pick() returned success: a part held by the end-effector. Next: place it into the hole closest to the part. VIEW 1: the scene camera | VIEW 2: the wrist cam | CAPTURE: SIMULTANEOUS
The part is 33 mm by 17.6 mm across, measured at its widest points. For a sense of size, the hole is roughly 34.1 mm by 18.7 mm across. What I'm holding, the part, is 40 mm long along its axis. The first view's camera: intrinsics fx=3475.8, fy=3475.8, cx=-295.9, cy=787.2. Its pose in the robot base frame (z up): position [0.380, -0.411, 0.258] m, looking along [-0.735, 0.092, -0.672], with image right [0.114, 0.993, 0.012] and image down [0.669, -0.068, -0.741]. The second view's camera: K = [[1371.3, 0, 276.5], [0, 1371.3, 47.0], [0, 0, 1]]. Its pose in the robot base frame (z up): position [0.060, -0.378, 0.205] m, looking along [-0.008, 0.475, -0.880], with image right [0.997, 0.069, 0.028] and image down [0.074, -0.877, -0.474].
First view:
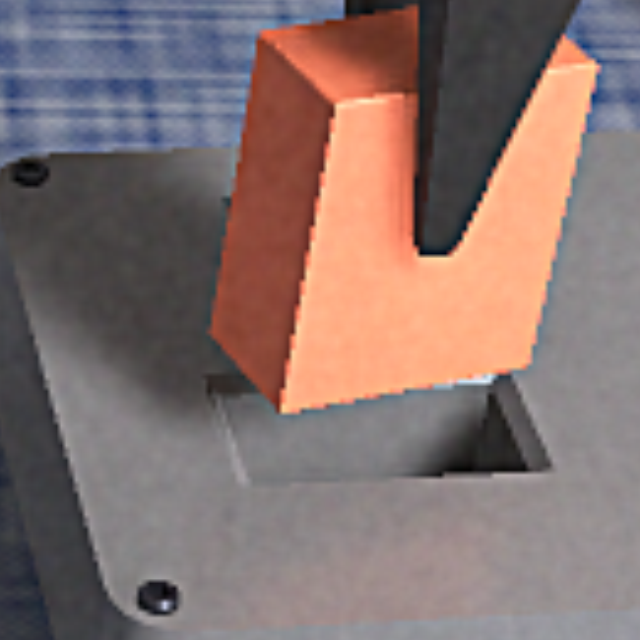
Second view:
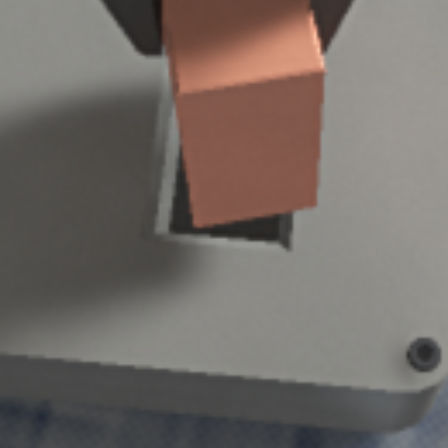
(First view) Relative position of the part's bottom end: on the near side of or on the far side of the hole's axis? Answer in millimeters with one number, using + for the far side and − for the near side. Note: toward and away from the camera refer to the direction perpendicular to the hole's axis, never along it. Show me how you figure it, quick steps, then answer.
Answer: The first view: leading end at [367, 352], hole at [375, 421]
The second view: leading end at [236, 117], hole at [228, 130]
Let g be the gap along the axis, d the offset away from the first view's camera, and s the offset to the right in the first view
s ≈ -2.3 mm
In the first view it looks 7.9 mm out along the axis: 0.82 g + 0.58 d = 7.9
In the second view it looks 1.2 mm across the axis (right is positive): -0.9 d + 0.43 s = 1.2
Solving: g = 11.4 mm, d = -2.4 mm
=> -2.4

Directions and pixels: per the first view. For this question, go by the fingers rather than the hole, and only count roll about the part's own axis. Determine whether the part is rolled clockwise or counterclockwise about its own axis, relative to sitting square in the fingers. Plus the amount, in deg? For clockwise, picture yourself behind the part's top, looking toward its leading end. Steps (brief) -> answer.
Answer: Across its leading end, its midline runs from [243, 375] to [488, 330]
Square in the fingers, that would run from [233, 361] to [499, 343]
So it's rolled about 10° counterclockwise
=> Counterclockwise, 10°

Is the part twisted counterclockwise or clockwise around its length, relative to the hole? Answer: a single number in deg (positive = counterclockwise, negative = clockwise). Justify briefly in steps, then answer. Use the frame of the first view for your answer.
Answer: Across its leading end, its midline runs from [243, 375] to [488, 330]
Matched to the hole, that would run from [230, 354] to [503, 350]
So it's rolled about 16° counterclockwise
=> 16

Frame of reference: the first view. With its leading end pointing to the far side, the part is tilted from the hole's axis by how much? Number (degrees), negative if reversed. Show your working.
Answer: Leading end at [367, 352]
30 mm back along its center line: [412, 127]
If it were straight, that would be at [404, 132]
The difference has a component of 5.7 px to the far side
At about 4.64 px/mm, that's 5.7 / 4.64 = 1.2 mm
Its top leans asin(1.2 / 30) = 2° that way, so its leading end points to the near side
=> -2
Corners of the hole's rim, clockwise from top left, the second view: [182, 30], [296, 41], [278, 238], [154, 227]
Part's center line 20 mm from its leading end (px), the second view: [232, 49]
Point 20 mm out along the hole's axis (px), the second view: [227, 72]
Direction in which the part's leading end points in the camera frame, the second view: [0.00, 0.51, 0.86]
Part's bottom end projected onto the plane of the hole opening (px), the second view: [236, 148]
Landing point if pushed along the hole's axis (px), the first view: [354, 430]

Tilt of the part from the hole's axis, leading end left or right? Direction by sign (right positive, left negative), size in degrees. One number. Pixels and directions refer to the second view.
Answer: 2

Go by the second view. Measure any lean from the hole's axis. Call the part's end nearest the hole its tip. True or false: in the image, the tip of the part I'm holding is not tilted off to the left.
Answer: True
